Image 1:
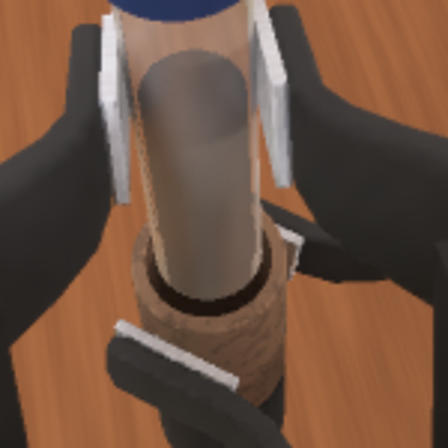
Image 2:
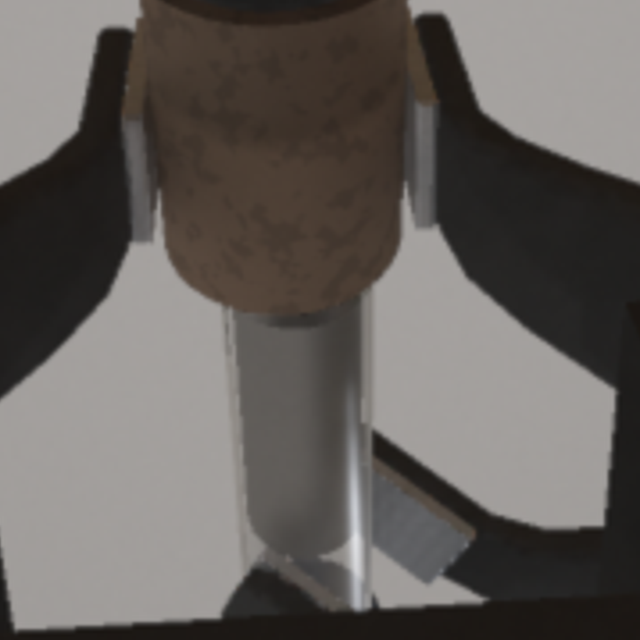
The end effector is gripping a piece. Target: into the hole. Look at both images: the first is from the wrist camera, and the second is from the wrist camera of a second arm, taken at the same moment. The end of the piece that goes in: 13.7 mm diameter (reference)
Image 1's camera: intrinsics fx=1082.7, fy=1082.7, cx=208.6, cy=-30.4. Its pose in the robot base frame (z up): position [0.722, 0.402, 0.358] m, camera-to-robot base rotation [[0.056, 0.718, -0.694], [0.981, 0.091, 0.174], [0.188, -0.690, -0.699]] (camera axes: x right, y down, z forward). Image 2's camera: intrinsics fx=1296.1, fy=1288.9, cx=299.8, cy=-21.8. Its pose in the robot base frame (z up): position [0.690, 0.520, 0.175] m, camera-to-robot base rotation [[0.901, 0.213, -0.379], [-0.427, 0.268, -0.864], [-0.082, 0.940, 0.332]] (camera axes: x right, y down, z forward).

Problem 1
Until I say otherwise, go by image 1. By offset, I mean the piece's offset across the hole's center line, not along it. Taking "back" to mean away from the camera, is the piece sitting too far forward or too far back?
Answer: too far forward
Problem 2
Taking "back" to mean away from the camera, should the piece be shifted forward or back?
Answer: back
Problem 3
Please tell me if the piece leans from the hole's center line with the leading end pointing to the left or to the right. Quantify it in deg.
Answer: 0 deg
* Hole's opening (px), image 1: (208, 257)
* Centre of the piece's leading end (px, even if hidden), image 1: (209, 253)
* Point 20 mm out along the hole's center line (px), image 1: (200, 172)
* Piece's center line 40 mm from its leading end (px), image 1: (188, 56)
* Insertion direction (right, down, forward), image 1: [0.04, 0.69, 0.72]
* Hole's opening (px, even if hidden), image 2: (283, 230)
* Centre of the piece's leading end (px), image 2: (295, 262)
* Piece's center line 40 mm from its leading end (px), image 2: (305, 543)
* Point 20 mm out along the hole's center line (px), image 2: (288, 388)
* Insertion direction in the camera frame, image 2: [-0.02, -0.85, -0.52]
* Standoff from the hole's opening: 3 mm
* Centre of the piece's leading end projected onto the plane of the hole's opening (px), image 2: (295, 235)
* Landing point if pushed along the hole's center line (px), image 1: (210, 265)
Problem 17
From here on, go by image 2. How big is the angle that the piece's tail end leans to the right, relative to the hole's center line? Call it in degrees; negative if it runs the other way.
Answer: 0
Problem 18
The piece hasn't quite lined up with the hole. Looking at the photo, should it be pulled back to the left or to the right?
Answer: It should be pulled back to the left.
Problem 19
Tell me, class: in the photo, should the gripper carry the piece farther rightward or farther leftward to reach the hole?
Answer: It should carry it farther leftward.
